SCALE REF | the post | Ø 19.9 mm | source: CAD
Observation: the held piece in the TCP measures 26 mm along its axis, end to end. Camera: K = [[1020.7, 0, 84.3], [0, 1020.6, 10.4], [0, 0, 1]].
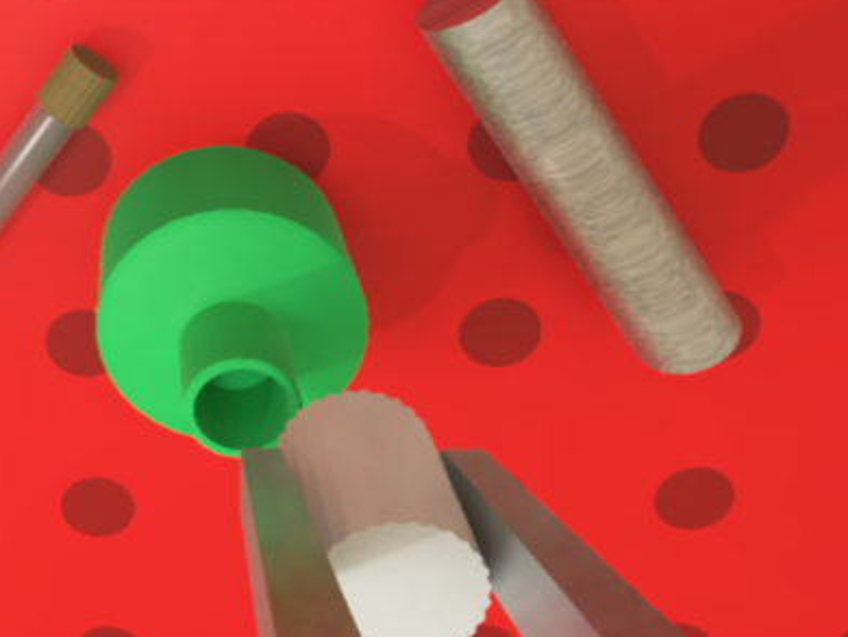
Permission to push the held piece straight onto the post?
No. Shift the held piece 16 mm to the left and 4 mm toward the viewer. Then push it straight on.
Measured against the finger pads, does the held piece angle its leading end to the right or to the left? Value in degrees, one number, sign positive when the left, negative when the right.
0
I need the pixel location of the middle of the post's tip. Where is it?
(242,410)
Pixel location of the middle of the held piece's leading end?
(353,456)
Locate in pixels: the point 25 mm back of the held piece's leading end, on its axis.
(395,589)
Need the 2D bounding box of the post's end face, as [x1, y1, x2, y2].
[183, 360, 302, 458]
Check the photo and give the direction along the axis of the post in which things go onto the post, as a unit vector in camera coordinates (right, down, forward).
[0.05, -0.30, 0.95]
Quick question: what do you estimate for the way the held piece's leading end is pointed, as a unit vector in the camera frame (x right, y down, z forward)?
[0.02, -0.29, 0.96]
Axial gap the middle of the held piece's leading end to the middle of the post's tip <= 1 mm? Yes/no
no
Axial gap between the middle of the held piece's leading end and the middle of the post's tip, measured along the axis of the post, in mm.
9 mm
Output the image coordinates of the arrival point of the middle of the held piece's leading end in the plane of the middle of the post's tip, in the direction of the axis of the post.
(341,415)
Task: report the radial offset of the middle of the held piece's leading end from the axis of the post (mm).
16 mm
